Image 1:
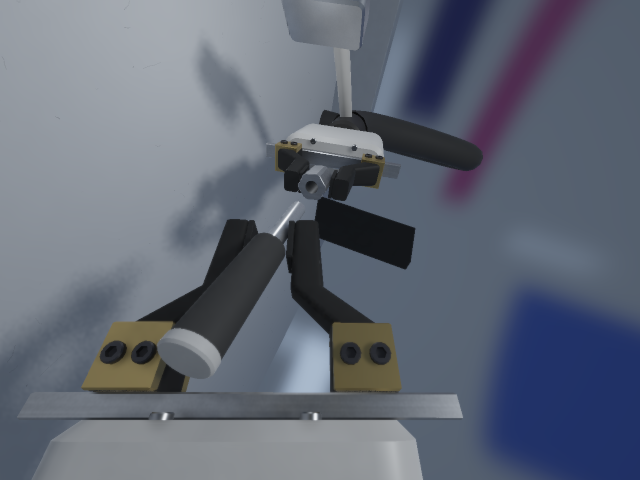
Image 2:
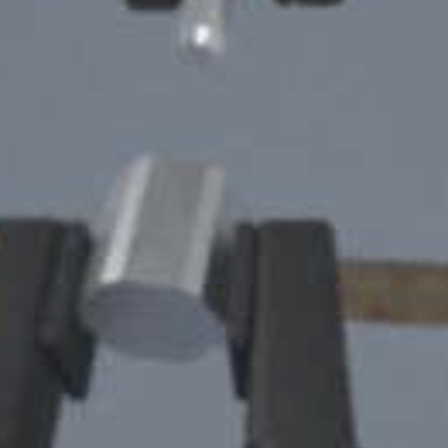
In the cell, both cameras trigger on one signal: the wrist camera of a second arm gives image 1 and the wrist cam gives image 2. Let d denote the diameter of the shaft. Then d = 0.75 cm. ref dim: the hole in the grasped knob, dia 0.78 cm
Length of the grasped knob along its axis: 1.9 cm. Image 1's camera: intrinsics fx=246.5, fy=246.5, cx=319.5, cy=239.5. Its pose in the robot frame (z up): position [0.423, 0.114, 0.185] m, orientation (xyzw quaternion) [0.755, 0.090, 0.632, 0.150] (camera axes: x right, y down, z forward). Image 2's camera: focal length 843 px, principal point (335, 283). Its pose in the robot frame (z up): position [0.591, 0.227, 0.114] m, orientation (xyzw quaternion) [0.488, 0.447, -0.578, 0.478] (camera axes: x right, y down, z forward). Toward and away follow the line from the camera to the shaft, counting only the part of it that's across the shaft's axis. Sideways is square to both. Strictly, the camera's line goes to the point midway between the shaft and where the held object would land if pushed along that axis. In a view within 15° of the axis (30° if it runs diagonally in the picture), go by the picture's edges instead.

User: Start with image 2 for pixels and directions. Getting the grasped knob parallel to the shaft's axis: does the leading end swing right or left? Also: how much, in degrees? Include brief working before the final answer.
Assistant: Leading end at (180, 201)
10 mm back along its center line: (166, 263)
If it were straight, that would be at (169, 263)
The difference has a component of 3.2 px left
At about 8.5 px/mm, that's 3.2 / 8.5 = 0.4 mm
Its tail end leans asin(0.4 / 10) = 2° that way, so its leading end points right
Answer: left, 2°
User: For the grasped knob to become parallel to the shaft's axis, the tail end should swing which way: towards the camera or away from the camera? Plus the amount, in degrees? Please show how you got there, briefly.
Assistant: If it were straight, the grasped knob would be seen about 49° from end-on
It's seen about 50° from end-on
Its tail end leans 50 - 49 = 1° away from the camera, so its leading end points towards the camera
Answer: towards, 1°
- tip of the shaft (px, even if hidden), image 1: (299, 207)
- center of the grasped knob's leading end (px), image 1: (311, 187)
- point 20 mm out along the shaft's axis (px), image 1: (309, 192)
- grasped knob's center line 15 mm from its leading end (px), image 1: (318, 179)
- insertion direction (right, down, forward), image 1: [-0.23, 0.52, -0.82]
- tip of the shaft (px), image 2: (198, 54)
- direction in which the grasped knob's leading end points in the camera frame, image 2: [0.07, -0.81, 0.59]
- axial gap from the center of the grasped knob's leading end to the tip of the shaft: 28.8 mm
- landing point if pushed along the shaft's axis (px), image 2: (207, 54)
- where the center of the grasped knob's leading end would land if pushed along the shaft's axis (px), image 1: (296, 206)
